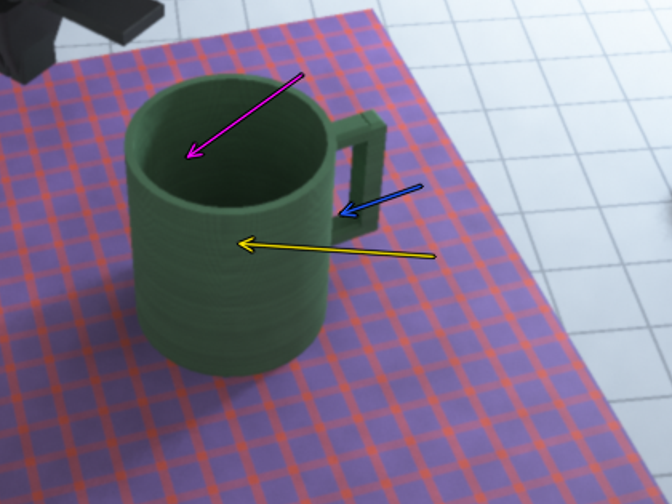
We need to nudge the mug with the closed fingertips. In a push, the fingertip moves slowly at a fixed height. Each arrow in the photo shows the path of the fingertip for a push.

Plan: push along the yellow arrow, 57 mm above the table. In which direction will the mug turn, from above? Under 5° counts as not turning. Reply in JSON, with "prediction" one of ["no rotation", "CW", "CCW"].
{"prediction": "CW"}
